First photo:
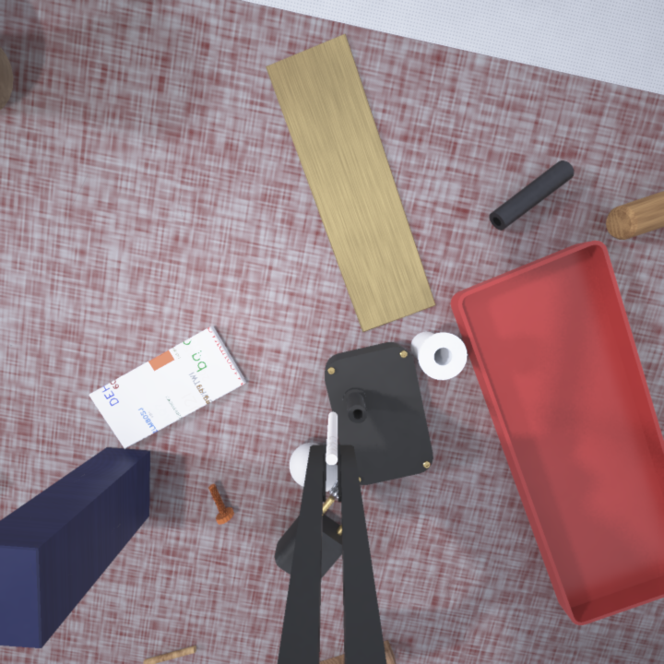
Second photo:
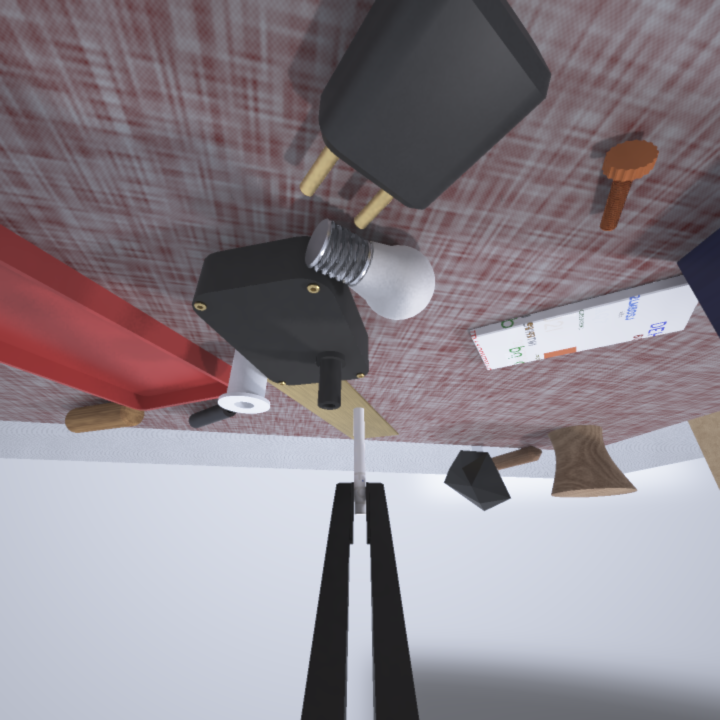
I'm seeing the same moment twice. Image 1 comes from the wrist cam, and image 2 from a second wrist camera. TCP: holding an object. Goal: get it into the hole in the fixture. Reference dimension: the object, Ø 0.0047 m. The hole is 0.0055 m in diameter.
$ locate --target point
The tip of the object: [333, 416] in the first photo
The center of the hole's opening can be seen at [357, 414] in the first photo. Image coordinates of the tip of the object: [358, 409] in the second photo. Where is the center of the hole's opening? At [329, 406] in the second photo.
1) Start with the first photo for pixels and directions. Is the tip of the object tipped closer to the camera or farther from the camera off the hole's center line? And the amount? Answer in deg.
Closer, 1°

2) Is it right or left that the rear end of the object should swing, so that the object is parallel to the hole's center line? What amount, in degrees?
Right, 1°

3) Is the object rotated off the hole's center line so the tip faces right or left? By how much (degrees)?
Right, 1°

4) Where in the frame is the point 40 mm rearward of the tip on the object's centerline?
[331, 455]

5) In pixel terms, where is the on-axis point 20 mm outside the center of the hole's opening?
[361, 430]

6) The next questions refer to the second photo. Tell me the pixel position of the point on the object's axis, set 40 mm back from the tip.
[360, 505]

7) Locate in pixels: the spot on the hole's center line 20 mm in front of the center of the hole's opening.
[327, 450]

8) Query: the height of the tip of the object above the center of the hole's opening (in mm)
1.6 mm

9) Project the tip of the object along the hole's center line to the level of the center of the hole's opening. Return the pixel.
[358, 405]

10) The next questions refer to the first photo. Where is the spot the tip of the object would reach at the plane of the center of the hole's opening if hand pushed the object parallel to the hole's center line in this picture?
[333, 414]
